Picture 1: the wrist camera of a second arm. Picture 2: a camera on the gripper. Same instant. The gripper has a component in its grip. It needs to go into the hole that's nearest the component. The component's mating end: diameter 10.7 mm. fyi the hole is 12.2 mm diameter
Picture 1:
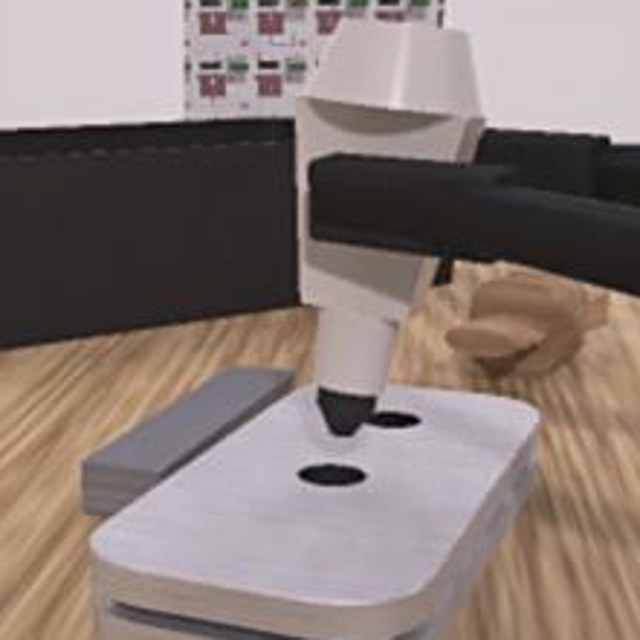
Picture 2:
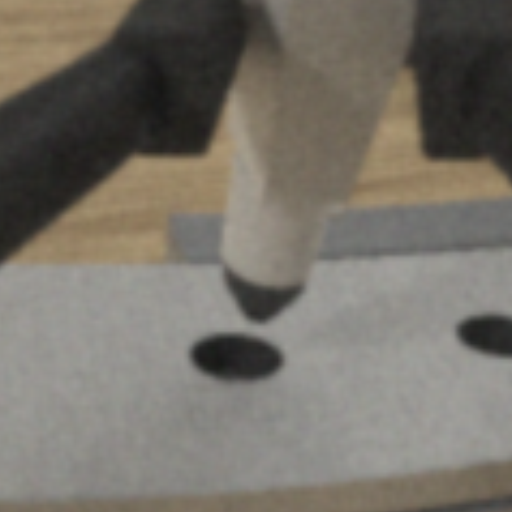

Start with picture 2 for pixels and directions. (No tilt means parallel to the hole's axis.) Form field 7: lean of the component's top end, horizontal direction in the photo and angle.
Right, 4.5°
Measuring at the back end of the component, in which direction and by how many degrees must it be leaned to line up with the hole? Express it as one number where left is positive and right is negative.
+4.5°
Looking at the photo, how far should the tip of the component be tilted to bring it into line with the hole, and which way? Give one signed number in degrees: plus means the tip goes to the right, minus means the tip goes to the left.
4.5°
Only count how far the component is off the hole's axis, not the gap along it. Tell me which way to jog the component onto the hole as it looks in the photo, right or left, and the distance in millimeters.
Left, 2.4 millimeters
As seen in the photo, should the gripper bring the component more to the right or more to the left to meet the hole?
It should bring it more to the left.
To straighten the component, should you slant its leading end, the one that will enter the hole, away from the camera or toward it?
toward
